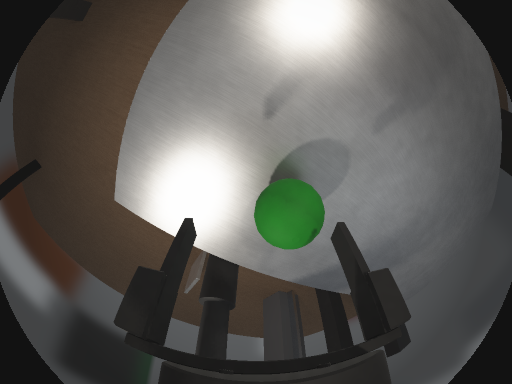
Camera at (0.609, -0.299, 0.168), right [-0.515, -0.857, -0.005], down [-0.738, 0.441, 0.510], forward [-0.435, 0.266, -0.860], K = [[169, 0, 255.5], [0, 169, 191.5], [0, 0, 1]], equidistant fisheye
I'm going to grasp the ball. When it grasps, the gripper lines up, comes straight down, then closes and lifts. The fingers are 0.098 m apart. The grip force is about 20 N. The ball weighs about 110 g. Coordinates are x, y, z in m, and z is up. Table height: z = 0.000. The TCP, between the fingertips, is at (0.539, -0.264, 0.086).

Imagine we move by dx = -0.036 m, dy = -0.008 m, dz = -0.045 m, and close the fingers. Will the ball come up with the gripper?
Yes
